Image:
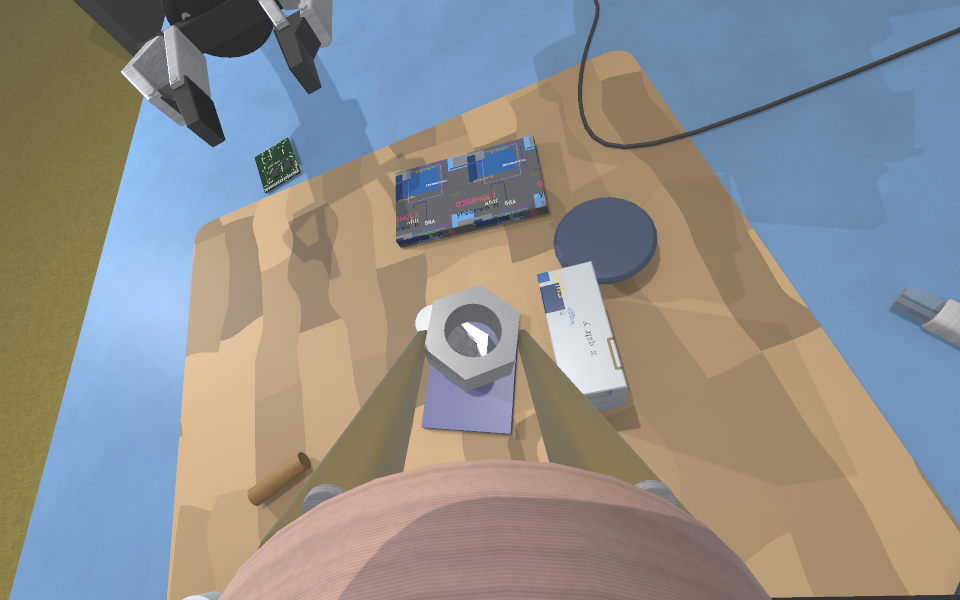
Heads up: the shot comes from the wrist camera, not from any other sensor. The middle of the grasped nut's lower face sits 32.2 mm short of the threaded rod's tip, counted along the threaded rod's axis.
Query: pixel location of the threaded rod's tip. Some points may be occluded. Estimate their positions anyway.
(432, 320)
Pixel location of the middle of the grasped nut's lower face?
(472, 346)
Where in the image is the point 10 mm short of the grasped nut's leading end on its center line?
(472, 336)
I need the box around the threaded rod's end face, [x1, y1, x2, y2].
[415, 304, 449, 337]
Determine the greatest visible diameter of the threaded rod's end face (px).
37
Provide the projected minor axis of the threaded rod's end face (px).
31
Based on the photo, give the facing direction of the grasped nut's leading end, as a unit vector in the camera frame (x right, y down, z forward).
[-0.01, 0.45, 0.89]
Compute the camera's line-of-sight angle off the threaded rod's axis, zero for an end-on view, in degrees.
30
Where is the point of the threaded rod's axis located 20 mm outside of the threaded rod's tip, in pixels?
(416, 305)
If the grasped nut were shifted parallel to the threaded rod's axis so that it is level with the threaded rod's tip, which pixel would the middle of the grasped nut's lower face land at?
(492, 368)
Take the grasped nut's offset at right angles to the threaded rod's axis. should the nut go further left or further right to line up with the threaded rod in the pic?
further left
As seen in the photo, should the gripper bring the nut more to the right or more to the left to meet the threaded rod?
It should bring it more to the left.
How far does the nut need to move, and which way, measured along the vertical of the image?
26.5 mm toward the top
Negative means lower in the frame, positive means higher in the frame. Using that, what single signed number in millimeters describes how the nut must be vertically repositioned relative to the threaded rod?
+26.5 mm
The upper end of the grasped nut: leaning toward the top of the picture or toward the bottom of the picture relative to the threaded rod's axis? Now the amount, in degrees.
1 degree up
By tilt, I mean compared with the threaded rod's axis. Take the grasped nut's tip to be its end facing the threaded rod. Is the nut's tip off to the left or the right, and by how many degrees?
The left, 17°
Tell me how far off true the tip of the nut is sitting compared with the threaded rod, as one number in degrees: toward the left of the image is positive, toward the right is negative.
17°
